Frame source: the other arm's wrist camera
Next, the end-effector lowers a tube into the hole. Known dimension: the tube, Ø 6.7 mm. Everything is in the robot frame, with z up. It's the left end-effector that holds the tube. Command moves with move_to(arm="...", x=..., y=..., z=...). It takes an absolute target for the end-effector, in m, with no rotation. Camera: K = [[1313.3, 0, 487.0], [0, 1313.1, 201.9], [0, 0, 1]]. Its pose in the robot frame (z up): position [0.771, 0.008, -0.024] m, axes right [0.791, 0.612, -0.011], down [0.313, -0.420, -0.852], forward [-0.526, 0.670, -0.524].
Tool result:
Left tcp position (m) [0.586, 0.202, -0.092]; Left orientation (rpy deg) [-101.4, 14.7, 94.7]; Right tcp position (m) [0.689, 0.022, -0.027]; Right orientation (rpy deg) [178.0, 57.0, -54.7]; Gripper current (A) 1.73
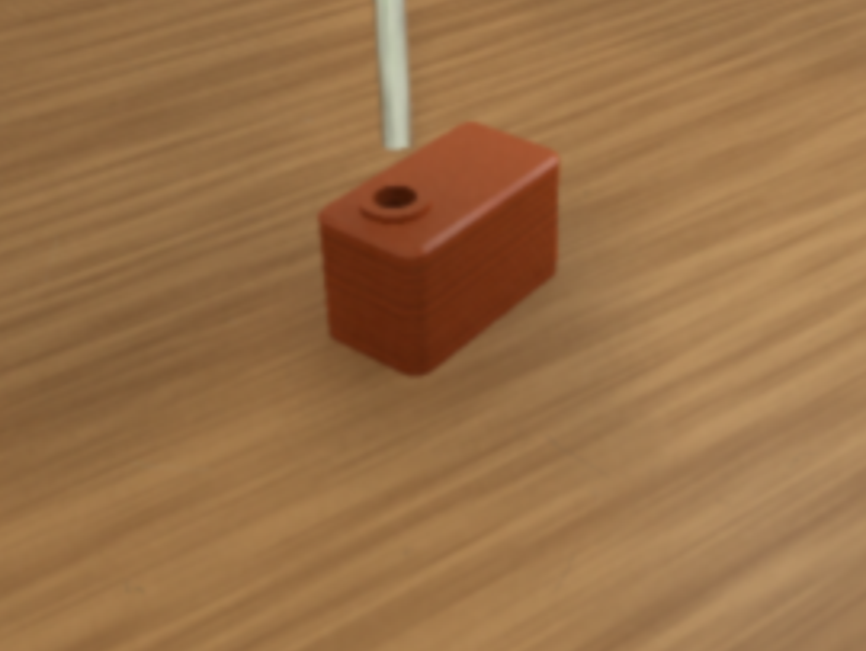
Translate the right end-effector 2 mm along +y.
move_to(arm="right", x=0.689, y=0.024, z=-0.027)
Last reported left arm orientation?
[-101.4, 14.7, 94.7]
